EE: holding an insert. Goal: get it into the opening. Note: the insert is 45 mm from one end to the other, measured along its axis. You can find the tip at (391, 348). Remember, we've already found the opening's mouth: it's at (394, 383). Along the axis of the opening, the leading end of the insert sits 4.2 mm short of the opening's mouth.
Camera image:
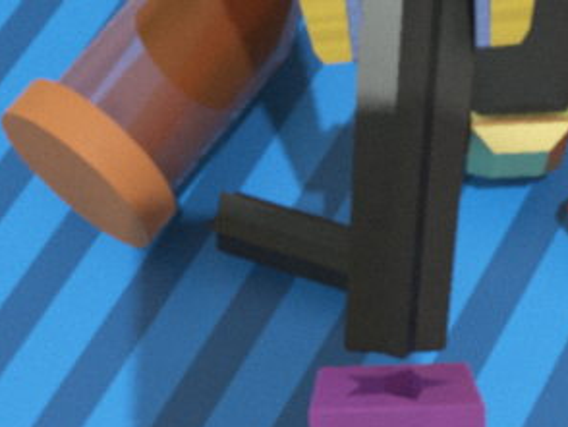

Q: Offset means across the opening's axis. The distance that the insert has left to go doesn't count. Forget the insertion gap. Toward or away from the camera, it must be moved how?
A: Toward the camera
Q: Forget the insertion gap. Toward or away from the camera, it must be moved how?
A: Toward the camera
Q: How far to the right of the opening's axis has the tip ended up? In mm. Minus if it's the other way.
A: -0.3
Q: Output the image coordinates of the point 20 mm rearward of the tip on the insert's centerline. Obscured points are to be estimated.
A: (403, 177)
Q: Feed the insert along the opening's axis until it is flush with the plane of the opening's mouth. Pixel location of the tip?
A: (392, 380)
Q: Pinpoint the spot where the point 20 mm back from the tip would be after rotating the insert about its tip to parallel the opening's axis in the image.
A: (386, 177)
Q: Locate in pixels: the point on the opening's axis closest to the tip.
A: (394, 350)
